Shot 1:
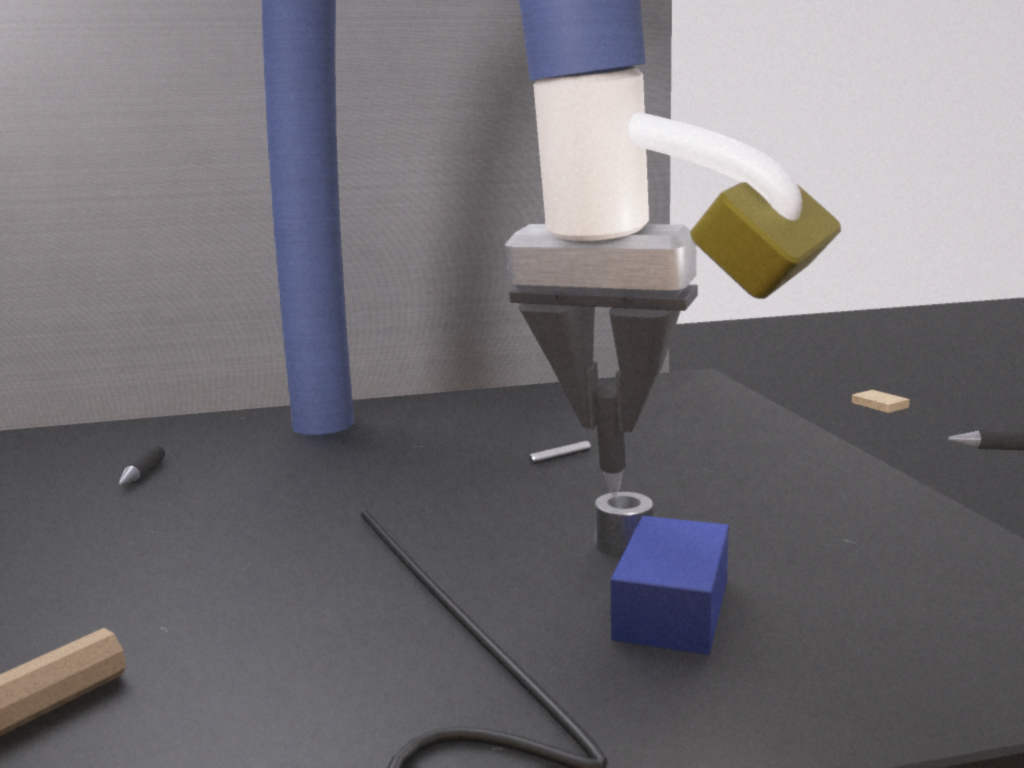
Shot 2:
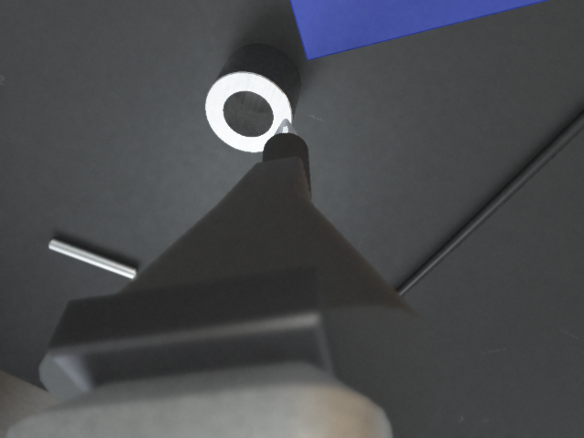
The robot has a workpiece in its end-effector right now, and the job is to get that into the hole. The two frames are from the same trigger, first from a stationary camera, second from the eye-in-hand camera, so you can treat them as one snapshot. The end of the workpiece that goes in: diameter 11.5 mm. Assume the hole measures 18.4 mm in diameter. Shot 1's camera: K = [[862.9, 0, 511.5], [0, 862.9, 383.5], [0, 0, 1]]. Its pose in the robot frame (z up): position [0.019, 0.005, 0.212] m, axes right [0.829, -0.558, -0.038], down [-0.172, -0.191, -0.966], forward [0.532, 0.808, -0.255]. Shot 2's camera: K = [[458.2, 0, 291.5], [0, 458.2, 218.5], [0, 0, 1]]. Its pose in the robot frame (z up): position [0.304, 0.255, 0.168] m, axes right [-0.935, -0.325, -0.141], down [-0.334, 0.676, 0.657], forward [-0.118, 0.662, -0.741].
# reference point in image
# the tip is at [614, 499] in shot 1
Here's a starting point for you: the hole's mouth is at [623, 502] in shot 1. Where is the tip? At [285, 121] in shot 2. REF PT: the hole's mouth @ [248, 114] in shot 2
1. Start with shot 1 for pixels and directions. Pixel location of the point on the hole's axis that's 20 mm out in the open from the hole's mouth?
[623, 468]
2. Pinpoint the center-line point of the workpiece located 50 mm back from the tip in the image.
[609, 414]
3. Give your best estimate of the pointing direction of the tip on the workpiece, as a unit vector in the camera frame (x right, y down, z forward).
[0.10, 0.92, 0.39]
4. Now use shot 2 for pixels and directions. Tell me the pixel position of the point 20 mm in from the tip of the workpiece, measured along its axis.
[285, 153]
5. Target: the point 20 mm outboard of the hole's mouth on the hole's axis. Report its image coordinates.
[235, 145]
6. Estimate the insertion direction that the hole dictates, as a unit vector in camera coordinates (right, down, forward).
[0.14, -0.66, 0.74]
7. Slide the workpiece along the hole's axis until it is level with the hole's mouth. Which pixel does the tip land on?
[289, 110]
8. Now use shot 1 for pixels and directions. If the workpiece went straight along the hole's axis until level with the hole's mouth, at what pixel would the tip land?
[615, 512]
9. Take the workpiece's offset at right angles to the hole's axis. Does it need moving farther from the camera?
Yes.
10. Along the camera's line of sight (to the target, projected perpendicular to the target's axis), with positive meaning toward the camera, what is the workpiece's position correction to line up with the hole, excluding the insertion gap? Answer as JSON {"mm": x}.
{"mm": -14.1}
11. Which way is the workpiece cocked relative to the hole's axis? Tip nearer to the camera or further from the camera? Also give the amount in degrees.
further, 8 degrees
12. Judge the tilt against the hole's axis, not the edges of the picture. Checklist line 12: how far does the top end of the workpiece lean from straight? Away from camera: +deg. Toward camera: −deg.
-8°
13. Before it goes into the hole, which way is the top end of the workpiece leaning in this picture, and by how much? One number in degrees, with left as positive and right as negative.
3°
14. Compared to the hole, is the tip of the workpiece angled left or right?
Right.
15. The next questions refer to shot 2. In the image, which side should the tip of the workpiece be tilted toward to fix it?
Right
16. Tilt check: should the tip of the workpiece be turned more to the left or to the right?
right
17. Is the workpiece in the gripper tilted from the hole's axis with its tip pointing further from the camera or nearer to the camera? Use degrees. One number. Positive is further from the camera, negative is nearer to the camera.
5
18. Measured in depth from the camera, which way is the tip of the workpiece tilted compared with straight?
Away from the camera
